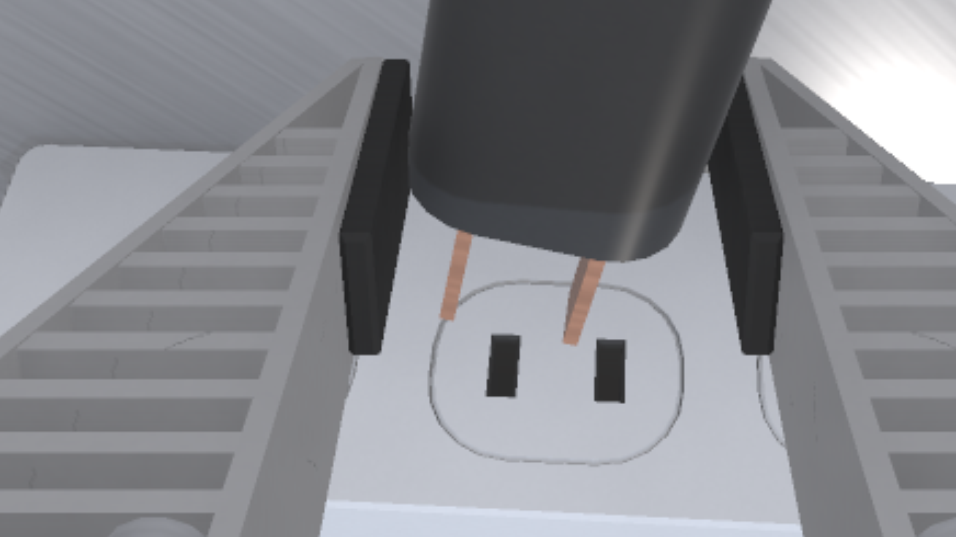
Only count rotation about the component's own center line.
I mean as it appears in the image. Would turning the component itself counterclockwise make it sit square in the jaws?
Yes
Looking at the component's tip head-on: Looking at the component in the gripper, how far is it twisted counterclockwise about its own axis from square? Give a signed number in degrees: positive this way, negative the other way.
7
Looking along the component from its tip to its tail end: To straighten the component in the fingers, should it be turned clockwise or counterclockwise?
Clockwise
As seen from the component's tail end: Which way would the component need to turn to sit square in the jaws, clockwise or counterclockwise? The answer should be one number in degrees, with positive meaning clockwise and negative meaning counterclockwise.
-7
